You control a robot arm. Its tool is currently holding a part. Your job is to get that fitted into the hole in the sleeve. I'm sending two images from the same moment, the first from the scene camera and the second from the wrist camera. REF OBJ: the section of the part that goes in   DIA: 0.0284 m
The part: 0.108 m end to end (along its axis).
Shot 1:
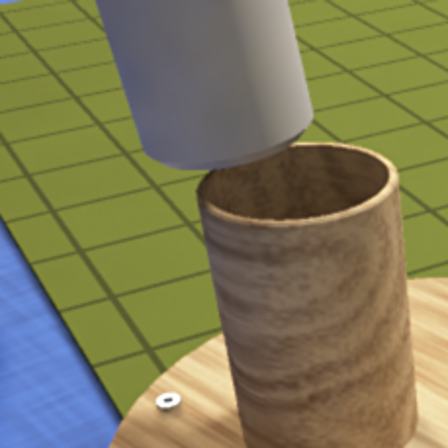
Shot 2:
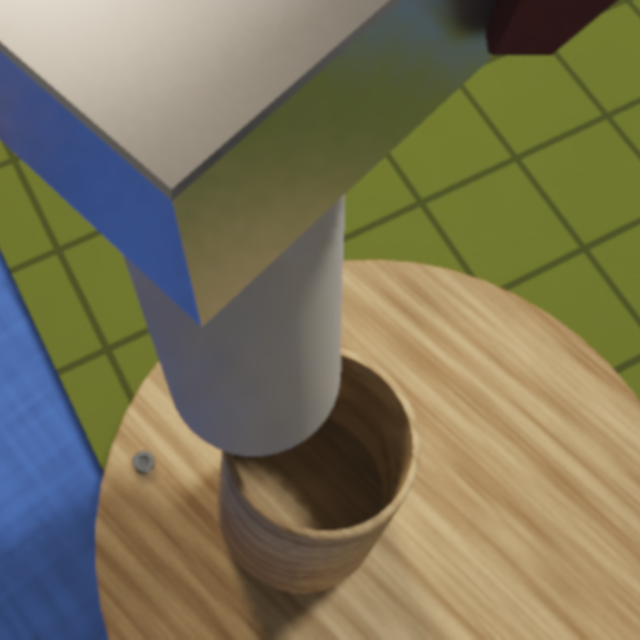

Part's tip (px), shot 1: [231, 141]
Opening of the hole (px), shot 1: [297, 180]
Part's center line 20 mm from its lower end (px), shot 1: [198, 18]
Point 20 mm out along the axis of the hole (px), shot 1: [280, 56]
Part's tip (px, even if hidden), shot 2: [254, 375]
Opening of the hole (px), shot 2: [321, 437]
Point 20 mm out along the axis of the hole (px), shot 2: [335, 397]
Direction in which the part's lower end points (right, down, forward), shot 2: [0.10, 0.52, 0.85]
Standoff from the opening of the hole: 3 mm
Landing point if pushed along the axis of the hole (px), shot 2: [253, 382]
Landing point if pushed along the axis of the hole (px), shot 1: [235, 160]
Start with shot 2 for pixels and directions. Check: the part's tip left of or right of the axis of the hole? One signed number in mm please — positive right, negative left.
-13
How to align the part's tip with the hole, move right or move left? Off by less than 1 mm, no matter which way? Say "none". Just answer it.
Right
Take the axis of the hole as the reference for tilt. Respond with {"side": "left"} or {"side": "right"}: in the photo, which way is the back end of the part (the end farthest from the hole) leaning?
{"side": "left"}
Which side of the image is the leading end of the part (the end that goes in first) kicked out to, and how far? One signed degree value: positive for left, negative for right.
-6°
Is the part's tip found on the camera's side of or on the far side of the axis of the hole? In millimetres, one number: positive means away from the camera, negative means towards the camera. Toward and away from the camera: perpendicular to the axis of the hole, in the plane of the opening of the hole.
6
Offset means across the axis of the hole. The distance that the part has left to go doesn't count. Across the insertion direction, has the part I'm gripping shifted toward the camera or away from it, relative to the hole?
It has shifted away from the camera.
